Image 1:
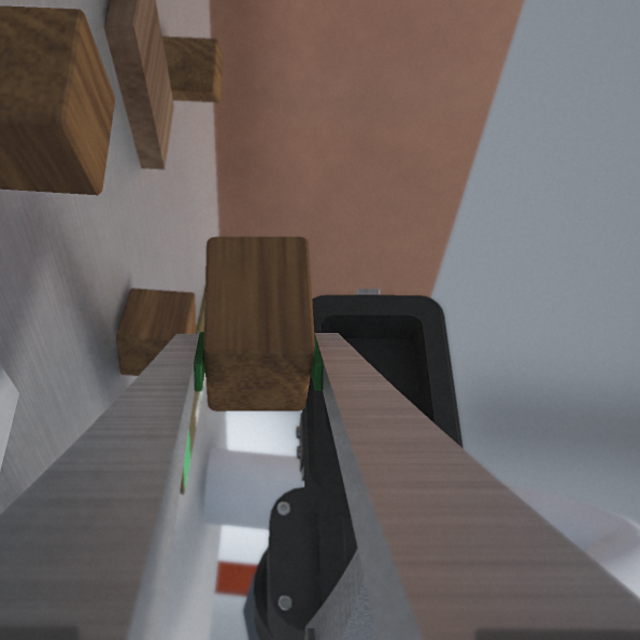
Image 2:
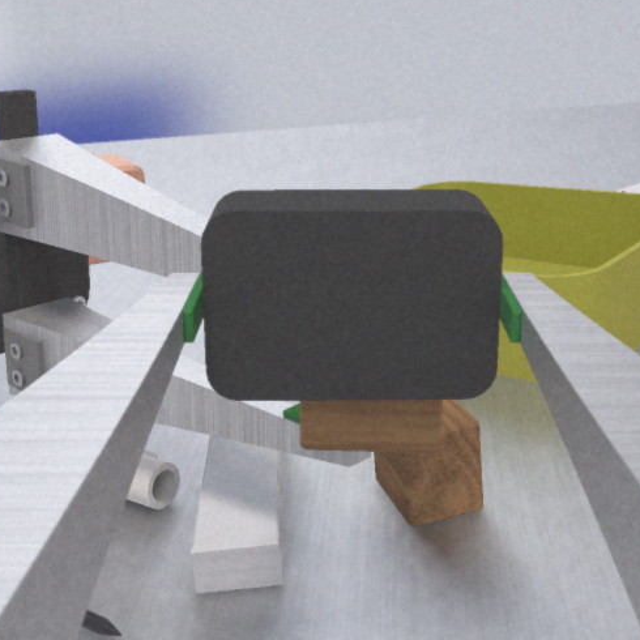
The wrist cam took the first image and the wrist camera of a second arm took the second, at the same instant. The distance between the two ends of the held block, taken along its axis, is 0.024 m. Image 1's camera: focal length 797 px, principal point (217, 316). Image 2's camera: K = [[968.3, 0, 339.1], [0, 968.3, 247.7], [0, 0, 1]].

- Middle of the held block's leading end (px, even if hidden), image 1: (255, 355)
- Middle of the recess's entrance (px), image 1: (376, 373)
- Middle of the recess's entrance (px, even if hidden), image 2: (364, 281)
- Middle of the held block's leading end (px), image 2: (371, 405)
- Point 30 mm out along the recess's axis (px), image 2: (358, 238)
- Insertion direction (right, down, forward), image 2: [0.02, 0.27, -0.96]
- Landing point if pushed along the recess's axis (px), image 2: (372, 416)
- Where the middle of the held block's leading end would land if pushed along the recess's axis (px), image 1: (255, 366)
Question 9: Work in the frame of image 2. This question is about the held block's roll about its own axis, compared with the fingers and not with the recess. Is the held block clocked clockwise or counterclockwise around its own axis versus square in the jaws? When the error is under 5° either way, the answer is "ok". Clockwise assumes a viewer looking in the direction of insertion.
ok
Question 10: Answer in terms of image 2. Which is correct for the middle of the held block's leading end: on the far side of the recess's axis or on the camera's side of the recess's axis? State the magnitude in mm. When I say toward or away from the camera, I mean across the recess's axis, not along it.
26.6 mm to the far side
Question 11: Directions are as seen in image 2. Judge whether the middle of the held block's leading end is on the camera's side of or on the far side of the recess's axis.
Far side
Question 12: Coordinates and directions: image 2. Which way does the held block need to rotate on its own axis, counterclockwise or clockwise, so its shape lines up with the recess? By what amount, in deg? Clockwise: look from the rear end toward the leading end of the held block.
1° clockwise
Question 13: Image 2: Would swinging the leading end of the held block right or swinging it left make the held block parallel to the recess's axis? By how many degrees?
3° right
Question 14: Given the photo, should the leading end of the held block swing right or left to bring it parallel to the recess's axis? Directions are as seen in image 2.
Right
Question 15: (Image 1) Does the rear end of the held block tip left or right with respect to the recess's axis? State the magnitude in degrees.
0°
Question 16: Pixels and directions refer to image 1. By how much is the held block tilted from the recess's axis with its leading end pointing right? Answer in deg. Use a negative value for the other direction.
0
